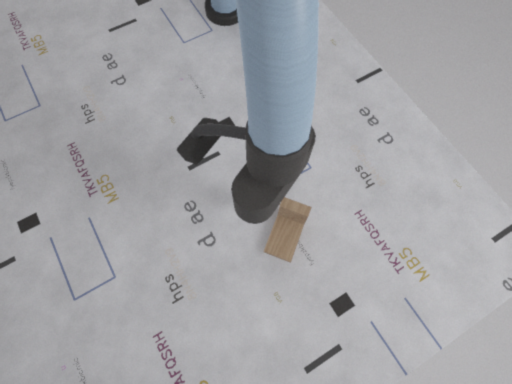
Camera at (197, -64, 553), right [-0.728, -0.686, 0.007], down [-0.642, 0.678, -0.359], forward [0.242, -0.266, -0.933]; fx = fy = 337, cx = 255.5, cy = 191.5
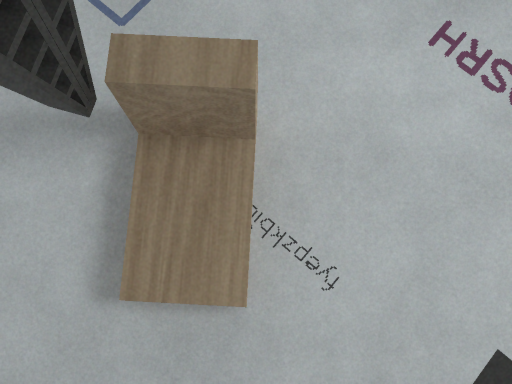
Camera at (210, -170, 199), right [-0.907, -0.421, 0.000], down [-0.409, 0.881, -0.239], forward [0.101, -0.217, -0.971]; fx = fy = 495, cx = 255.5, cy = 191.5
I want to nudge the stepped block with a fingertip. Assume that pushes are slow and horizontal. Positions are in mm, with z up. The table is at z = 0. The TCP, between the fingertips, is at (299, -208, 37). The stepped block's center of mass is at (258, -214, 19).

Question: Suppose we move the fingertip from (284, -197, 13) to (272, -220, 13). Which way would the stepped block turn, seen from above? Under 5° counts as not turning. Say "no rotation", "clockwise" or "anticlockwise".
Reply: clockwise
